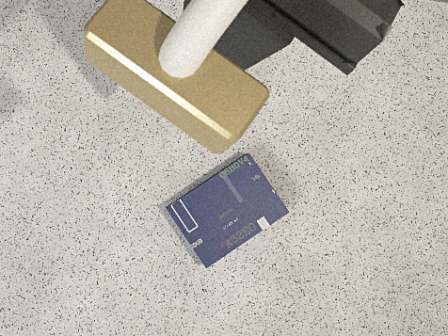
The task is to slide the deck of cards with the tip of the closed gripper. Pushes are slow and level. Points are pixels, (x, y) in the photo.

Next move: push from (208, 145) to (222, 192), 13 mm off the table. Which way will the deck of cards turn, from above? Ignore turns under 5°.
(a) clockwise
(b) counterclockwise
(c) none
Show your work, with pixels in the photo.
In the photo, it goes mostly down.
The center of mass is at (226, 209).
The push's line passes through the center of mass.
Pushing down, through the center of mass, slides it with almost no turn.
Answer: c
